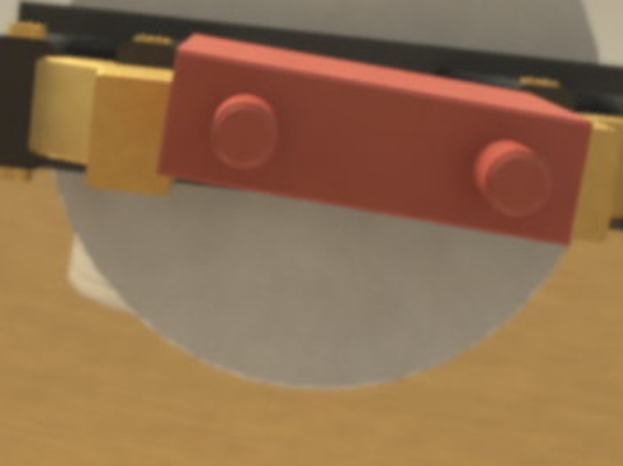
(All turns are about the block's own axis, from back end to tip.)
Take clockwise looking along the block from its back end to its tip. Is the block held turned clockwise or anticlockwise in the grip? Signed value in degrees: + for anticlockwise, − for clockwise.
+4

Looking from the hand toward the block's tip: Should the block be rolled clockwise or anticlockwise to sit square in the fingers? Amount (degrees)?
Clockwise, 4°
